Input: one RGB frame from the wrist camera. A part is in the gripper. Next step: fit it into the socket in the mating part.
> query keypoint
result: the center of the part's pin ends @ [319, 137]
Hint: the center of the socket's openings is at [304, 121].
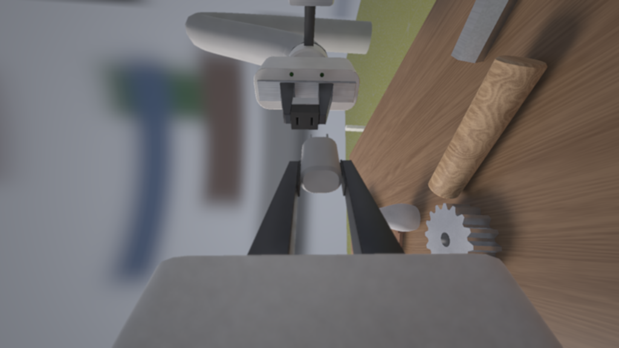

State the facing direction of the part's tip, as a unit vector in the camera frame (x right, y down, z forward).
[0.01, -0.63, 0.78]
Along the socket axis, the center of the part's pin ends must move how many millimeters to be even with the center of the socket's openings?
22.3 mm
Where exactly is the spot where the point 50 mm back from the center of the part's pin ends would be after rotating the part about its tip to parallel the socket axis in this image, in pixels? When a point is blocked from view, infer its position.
[321, 177]
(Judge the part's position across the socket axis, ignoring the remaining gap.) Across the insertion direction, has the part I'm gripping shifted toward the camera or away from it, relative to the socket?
It has shifted away from the camera.
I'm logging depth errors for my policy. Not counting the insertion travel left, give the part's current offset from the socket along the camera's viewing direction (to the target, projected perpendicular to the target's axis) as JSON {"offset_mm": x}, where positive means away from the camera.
{"offset_mm": 2.8}
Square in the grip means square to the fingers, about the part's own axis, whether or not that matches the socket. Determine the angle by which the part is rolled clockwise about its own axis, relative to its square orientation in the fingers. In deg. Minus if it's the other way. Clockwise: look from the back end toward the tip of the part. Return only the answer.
0
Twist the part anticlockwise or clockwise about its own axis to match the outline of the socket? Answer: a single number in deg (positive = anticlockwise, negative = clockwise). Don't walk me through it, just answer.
-3
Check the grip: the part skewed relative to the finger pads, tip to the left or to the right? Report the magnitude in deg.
0°
